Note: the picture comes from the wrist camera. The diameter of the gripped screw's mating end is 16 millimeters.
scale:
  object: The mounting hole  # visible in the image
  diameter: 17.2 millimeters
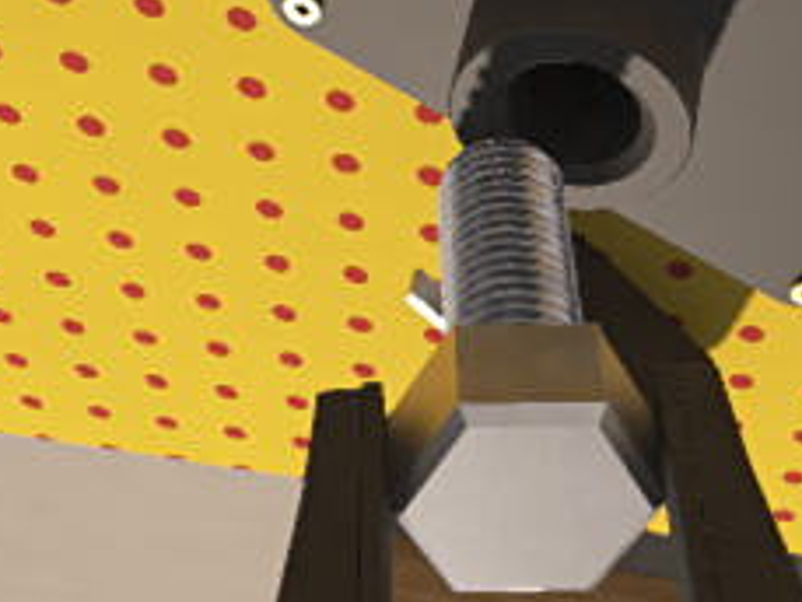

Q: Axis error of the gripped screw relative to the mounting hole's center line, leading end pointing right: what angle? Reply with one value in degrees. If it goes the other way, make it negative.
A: -10

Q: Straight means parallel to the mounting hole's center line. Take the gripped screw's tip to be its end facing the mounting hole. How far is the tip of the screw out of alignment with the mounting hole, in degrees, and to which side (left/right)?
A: 10 degrees, left

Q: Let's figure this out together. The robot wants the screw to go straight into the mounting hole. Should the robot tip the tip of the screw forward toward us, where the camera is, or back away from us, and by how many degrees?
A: Forward toward us, 18 degrees.

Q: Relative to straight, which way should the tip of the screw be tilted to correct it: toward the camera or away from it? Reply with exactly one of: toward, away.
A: toward

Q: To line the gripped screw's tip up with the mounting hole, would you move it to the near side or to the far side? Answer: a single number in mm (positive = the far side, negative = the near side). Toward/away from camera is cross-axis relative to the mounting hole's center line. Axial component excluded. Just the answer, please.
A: -11.0

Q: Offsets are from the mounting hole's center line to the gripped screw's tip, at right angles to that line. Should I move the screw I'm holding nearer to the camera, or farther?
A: I should move it nearer.
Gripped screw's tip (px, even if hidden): [501, 190]
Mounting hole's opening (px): [570, 125]
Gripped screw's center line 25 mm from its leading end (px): [511, 304]
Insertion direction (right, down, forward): [0.14, -0.85, 0.52]
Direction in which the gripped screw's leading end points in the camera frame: [-0.08, -0.67, 0.74]
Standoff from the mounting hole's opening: 2.7 mm
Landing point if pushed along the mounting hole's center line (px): [504, 174]
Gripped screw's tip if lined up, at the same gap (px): [566, 142]
